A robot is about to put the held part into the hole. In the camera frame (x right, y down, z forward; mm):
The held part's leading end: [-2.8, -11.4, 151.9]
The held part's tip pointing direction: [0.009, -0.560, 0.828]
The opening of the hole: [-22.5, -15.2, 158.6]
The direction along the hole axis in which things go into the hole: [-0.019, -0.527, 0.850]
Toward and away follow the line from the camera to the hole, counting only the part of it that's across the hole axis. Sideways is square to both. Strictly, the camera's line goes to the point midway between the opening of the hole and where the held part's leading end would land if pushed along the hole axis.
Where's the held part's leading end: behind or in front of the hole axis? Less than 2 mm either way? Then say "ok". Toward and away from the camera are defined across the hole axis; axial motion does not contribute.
in front
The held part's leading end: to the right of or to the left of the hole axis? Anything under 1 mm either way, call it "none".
right
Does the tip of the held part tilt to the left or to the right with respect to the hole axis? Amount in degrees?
right, 1°
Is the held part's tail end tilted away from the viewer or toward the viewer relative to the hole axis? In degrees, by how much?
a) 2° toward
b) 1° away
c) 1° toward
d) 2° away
d
